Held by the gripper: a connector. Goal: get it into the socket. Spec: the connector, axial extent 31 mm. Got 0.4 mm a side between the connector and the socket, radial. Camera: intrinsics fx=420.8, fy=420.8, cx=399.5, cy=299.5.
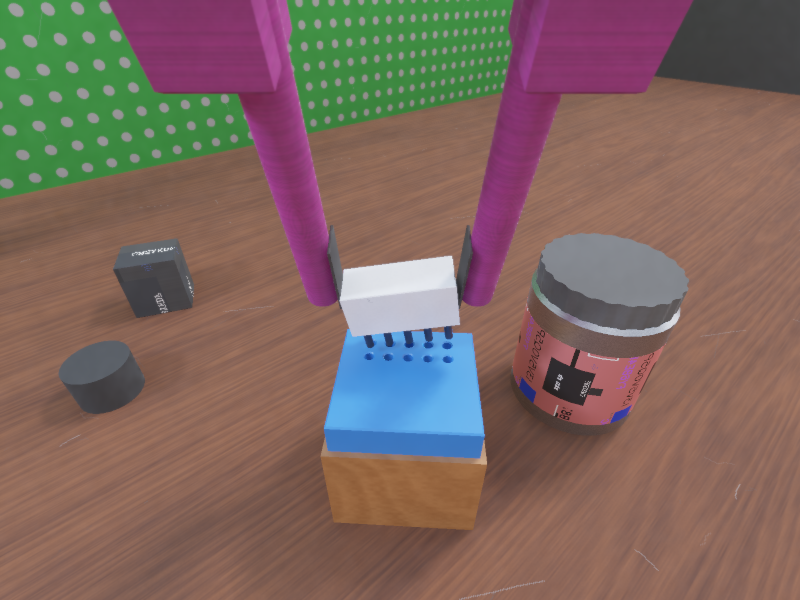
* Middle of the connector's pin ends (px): x=409, y=333
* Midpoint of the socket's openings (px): x=408, y=350
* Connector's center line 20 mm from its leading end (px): x=401, y=299
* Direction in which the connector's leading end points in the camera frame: [0.16, 0.71, 0.69]
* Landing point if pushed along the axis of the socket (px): x=408, y=345
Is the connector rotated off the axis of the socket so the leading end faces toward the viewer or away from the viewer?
Away
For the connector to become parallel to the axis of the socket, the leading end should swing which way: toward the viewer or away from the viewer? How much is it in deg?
8° toward
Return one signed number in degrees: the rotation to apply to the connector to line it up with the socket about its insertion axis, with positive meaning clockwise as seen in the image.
3
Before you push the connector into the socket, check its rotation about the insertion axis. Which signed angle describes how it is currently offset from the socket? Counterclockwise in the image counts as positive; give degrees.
+3°
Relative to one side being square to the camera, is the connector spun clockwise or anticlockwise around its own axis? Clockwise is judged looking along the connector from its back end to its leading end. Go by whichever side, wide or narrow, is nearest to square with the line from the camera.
Clockwise
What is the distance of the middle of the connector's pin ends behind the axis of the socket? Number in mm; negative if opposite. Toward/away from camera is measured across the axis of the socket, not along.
+2.9
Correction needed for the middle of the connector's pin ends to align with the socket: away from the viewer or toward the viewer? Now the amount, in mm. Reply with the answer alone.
2.9 mm toward
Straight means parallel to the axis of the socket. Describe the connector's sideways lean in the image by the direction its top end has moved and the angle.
Left, 9°
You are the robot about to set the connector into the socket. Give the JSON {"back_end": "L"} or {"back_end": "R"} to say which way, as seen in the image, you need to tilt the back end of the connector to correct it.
{"back_end": "R"}
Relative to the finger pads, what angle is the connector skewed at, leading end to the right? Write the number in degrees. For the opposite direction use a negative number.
+9
